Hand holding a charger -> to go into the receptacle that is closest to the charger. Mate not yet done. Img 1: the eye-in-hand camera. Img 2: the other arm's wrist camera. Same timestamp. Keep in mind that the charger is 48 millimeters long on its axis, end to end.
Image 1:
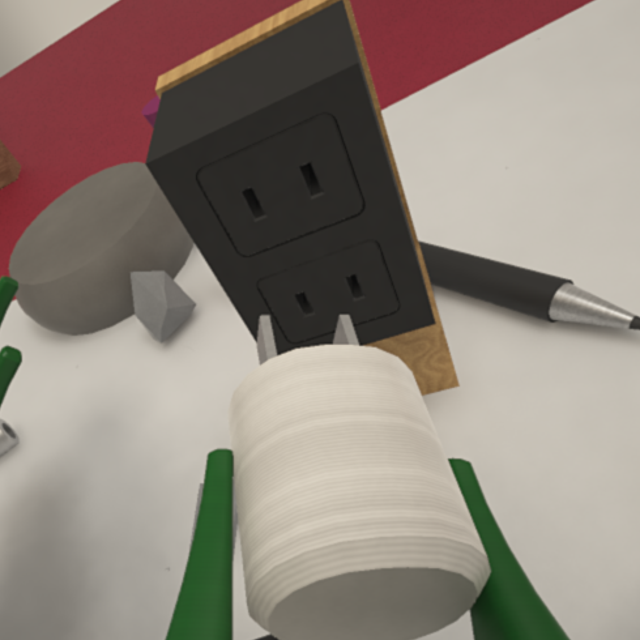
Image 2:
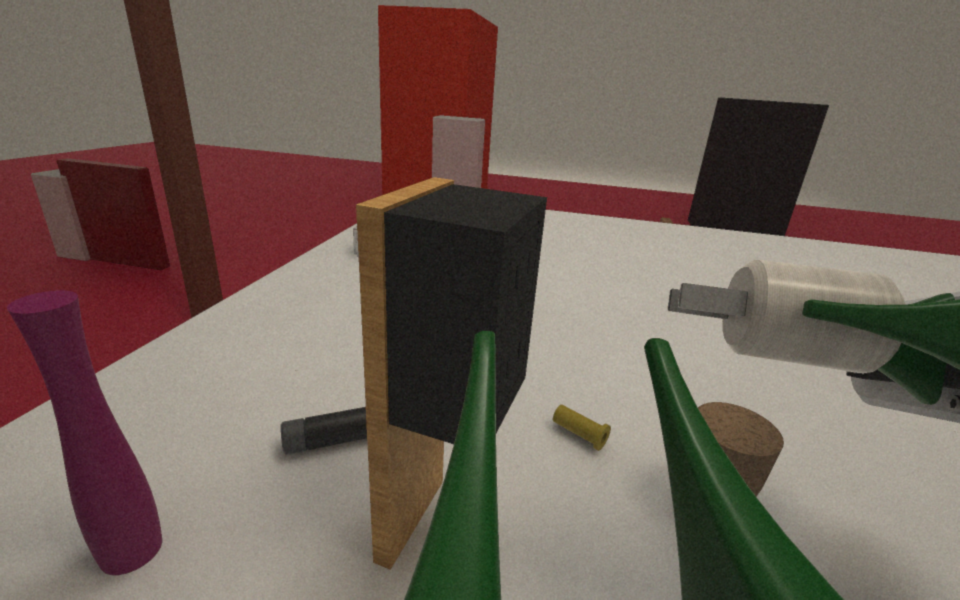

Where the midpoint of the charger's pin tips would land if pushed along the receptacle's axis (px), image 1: (292, 189)
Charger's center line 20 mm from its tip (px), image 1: (324, 422)
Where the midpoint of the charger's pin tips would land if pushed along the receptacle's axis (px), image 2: (525, 269)
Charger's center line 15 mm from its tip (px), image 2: (734, 305)
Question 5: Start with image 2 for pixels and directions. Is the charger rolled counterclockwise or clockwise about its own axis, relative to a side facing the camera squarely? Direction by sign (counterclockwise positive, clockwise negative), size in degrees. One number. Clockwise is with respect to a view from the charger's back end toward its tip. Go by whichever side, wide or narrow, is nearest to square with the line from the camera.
-7
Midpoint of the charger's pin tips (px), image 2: (673, 297)
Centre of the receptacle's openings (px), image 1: (281, 192)
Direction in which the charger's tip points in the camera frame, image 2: [-0.97, -0.14, 0.19]
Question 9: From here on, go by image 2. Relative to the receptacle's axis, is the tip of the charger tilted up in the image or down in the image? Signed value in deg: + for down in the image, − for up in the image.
3
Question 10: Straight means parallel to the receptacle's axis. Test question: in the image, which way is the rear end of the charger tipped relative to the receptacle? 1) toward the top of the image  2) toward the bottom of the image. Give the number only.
1
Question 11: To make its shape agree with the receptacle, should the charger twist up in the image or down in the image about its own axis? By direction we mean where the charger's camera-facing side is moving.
Down
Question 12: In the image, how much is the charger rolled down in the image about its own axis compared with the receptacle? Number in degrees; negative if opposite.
-29
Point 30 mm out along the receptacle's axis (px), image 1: (285, 287)
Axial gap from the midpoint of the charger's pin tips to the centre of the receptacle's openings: 41 mm
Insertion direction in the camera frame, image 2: [-0.93, -0.20, 0.29]
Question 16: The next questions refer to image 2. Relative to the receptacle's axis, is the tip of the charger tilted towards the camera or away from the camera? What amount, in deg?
7° towards
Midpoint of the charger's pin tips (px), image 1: (301, 329)
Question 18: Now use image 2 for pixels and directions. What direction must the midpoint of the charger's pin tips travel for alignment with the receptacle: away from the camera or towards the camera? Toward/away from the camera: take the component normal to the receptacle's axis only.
Towards
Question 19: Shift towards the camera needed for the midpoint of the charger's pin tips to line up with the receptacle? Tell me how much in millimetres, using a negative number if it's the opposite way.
2
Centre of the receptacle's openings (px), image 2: (523, 271)
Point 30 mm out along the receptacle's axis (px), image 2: (630, 291)
